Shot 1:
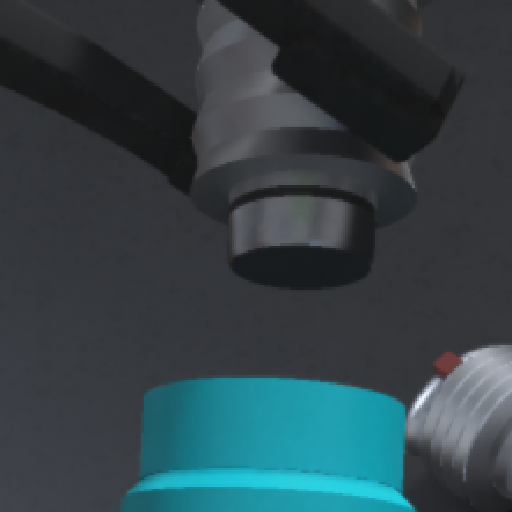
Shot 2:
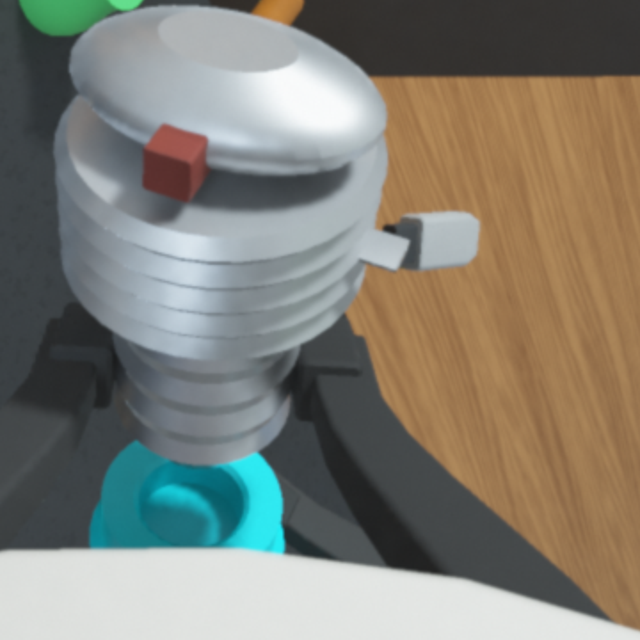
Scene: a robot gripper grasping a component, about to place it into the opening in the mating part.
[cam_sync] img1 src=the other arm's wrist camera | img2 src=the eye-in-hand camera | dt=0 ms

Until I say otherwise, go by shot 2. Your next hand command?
Tilt the component's rear end 2° to the right, pivoting on its tip. Shift the component 1.9 mm toward the viewer. Then guide it straight in.
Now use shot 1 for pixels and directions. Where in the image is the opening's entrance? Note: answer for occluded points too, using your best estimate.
[274, 406]
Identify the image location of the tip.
[300, 268]
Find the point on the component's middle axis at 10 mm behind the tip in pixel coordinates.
[304, 162]
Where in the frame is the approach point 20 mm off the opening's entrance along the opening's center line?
[285, 190]
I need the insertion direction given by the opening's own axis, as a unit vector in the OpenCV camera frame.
[-0.05, 1.00, -0.05]
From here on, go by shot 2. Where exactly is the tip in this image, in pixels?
[199, 427]
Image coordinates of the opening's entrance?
[191, 498]
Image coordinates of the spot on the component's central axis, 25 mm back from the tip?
[210, 285]
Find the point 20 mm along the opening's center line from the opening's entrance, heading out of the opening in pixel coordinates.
[204, 404]
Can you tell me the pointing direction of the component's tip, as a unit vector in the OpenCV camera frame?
[-0.01, 0.62, 0.78]
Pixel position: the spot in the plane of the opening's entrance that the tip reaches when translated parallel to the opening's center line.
[191, 486]
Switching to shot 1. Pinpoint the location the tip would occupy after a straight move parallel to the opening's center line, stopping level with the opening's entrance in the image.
[292, 408]
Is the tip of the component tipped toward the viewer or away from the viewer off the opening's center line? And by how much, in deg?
2° toward
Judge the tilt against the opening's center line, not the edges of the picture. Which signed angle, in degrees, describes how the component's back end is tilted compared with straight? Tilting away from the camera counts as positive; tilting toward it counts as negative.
+2°
